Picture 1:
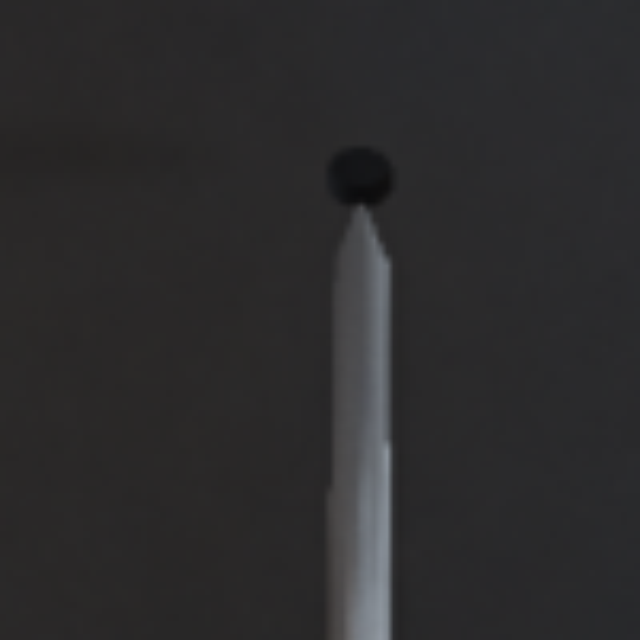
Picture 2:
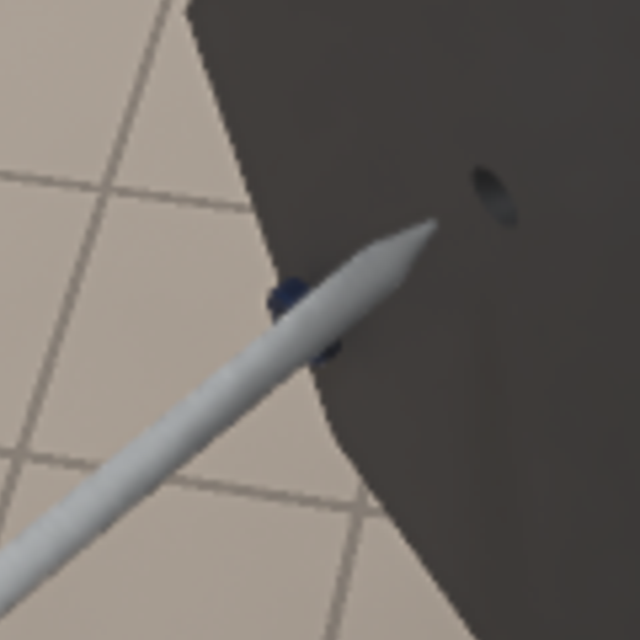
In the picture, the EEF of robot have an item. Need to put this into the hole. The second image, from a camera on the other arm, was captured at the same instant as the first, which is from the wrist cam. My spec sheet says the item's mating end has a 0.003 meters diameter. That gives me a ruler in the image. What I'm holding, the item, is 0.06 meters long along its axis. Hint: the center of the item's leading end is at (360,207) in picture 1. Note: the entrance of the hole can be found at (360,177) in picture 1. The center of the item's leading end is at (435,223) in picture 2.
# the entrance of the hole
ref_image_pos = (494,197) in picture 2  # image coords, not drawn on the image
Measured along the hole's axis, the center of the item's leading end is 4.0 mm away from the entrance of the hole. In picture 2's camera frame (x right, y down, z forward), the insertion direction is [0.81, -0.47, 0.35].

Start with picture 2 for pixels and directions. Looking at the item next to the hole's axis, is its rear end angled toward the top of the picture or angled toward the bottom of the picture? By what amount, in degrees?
6° down
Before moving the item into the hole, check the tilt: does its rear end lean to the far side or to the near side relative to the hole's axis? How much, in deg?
3° to the near side
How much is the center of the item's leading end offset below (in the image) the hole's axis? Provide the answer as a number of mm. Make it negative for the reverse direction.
-0.6
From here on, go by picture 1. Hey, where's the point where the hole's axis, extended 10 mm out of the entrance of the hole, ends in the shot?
(363,286)
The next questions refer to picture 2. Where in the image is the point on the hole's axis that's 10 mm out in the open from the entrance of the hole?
(364,280)
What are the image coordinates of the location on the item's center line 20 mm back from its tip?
(192,425)
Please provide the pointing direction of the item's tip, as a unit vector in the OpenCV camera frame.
[0.73, -0.55, 0.41]
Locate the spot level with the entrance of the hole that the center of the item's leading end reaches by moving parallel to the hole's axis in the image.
(486,190)
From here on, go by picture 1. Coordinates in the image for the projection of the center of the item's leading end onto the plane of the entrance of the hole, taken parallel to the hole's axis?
(359,166)
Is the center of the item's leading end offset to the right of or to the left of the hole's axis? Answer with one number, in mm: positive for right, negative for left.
0.0
